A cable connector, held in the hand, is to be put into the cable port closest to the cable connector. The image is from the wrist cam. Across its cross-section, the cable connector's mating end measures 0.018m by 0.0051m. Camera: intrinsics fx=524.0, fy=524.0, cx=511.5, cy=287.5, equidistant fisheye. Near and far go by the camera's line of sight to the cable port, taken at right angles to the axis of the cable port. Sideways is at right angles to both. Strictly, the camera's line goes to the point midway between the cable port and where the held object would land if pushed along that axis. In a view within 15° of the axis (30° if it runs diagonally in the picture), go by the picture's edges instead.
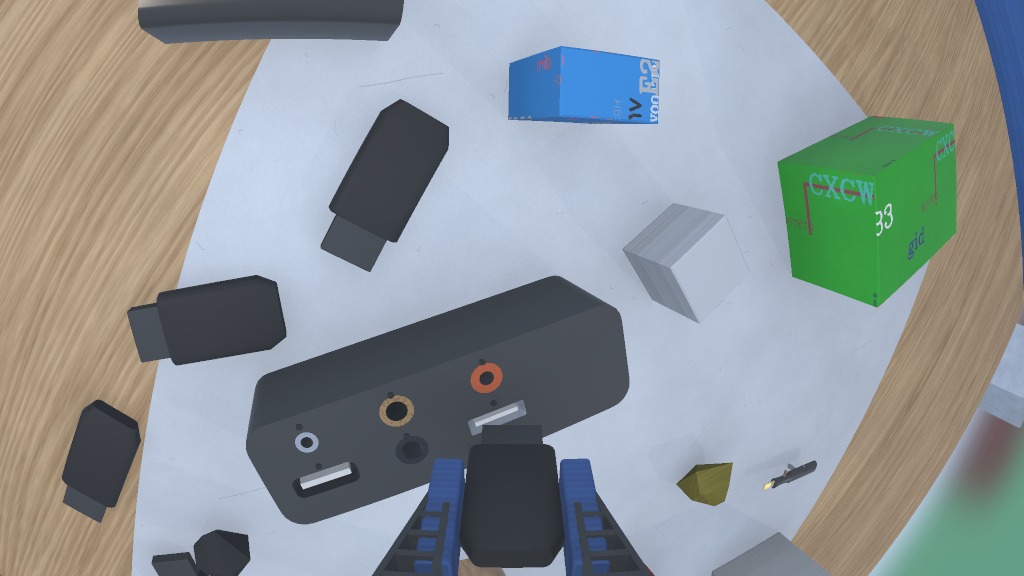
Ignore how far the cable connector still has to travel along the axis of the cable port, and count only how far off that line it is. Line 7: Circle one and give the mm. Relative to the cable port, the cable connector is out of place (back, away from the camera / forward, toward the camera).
Back, away from the camera, 4 mm
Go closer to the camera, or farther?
Closer.
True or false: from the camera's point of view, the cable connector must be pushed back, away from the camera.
False
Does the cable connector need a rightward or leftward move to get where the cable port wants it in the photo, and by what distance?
Leftward, 1 mm
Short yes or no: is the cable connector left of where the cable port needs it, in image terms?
No
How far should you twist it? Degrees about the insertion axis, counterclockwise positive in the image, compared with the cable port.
+12
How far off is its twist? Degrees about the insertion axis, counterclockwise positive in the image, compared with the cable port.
-12
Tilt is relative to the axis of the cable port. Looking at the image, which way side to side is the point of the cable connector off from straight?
Right
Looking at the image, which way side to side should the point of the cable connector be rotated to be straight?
Left
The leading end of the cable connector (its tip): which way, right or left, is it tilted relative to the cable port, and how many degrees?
Right, 19°
